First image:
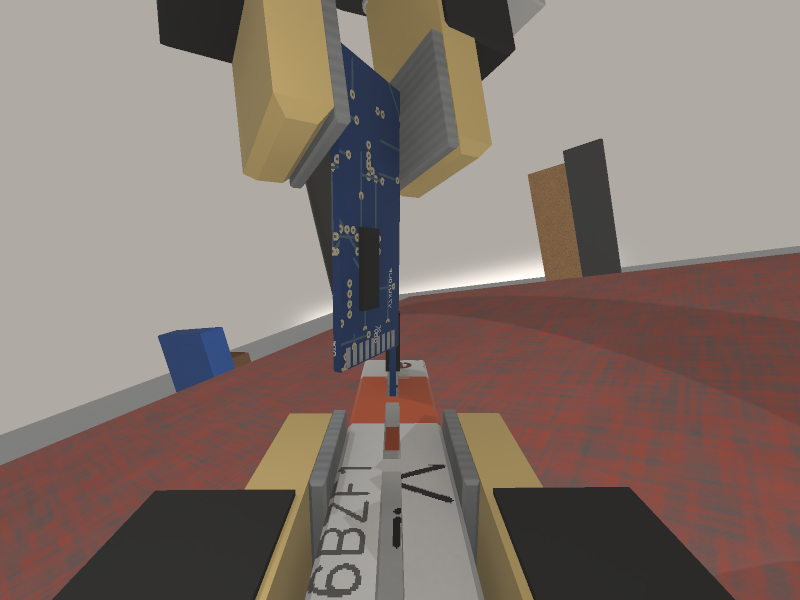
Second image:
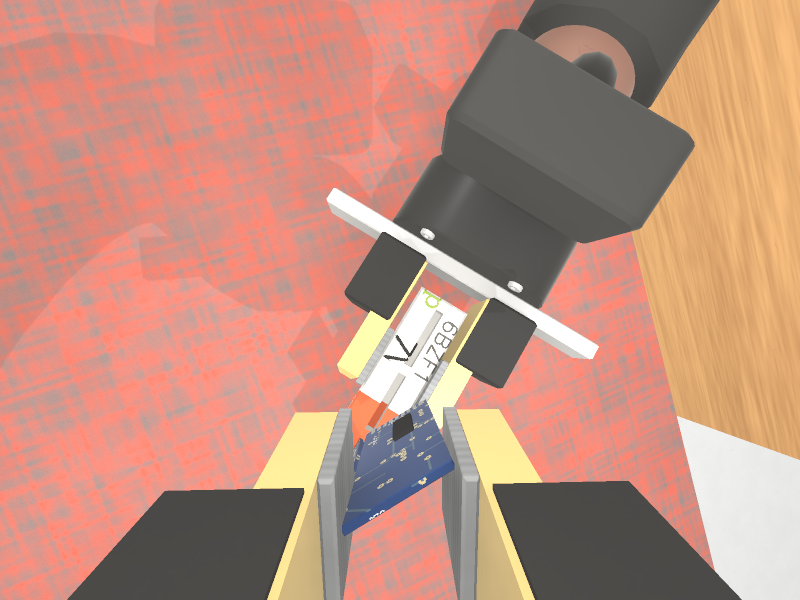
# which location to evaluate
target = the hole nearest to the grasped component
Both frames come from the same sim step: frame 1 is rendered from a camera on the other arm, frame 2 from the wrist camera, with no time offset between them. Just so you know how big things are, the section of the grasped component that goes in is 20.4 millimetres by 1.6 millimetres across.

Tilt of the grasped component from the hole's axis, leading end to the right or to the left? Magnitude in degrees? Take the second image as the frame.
Right, 1°
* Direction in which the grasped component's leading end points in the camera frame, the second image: [-0.01, 0.09, 1.00]
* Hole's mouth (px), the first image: (392, 426)
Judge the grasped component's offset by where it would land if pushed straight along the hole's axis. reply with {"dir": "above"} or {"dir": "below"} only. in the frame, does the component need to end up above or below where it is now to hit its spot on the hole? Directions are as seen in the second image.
{"dir": "above"}
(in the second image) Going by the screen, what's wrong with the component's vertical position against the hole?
It's low
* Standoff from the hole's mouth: 14.5 mm
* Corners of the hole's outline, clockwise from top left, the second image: (398, 372), (406, 376), (372, 433), (365, 428)
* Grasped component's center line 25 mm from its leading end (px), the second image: (397, 444)
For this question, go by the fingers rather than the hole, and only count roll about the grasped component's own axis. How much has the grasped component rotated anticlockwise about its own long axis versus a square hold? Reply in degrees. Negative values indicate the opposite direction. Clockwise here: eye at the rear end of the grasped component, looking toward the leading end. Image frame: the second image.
+29
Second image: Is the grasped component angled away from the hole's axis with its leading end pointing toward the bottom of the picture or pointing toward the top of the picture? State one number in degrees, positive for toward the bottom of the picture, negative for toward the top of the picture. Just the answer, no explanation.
-1
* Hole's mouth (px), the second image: (385, 402)
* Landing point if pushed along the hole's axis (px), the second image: (396, 409)
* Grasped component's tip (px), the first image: (370, 357)
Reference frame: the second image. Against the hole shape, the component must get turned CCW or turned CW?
CCW
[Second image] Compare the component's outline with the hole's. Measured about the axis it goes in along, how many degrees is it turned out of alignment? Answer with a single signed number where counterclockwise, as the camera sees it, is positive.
-29 degrees
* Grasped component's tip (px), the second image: (397, 418)
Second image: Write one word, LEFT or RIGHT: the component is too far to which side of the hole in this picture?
RIGHT
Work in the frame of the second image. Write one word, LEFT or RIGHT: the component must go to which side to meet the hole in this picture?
LEFT
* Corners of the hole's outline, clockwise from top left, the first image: (385, 402), (399, 402), (400, 458), (382, 458)
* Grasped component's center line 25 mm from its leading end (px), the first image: (370, 226)
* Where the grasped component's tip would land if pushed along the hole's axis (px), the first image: (370, 426)
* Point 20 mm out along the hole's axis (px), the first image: (392, 329)
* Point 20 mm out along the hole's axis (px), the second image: (385, 415)
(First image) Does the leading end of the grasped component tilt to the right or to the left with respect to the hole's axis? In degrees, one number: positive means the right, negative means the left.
-1
